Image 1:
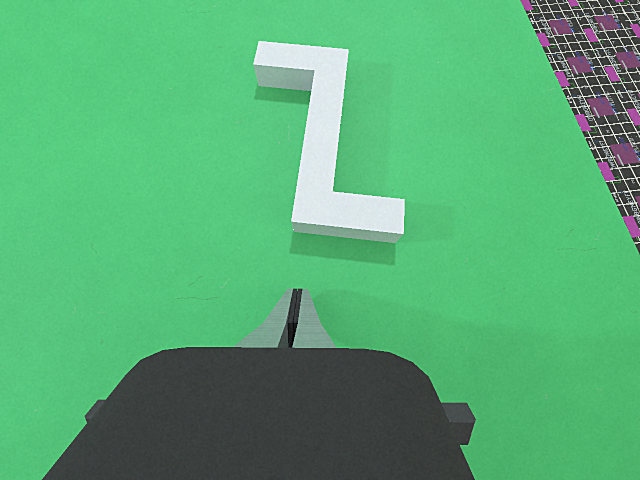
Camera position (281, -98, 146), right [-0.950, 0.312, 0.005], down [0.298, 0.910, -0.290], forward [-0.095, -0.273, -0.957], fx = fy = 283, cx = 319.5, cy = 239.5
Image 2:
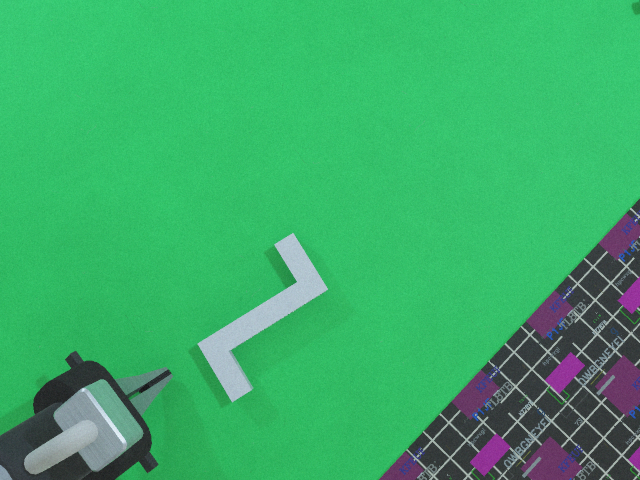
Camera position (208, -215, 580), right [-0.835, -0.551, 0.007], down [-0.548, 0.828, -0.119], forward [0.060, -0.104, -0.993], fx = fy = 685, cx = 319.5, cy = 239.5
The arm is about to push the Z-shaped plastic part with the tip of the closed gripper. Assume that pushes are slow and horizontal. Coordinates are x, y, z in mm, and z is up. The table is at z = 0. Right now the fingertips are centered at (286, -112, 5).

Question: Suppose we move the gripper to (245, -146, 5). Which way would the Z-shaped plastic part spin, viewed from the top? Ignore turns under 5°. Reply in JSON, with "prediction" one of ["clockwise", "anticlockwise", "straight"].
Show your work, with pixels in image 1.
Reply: The push goes from (298, 301) to (353, 214).
In image 1, it goes mostly up.
The center of mass is at (322, 135).
The push's line passes right of the center of mass.
Pushing up, right of the center of mass, turns it counterclockwise.
Answer: {"prediction": "anticlockwise"}

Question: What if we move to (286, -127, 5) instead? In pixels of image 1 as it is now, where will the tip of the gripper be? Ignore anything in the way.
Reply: (289, 270)
